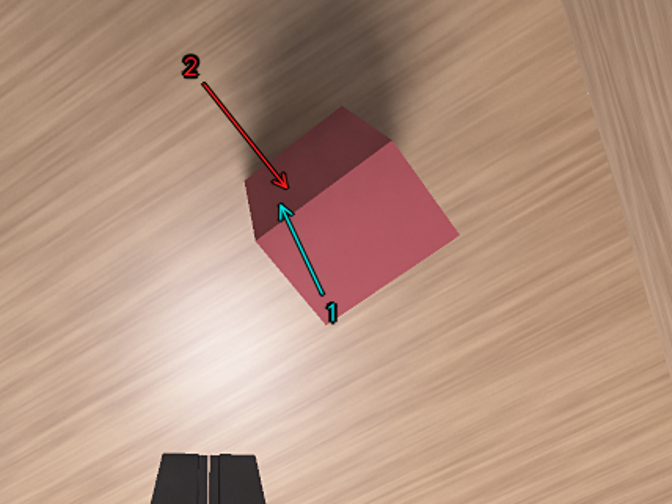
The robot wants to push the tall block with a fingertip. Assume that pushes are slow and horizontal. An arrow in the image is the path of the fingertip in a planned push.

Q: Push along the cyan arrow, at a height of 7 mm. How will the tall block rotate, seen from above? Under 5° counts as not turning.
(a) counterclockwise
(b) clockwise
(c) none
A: b
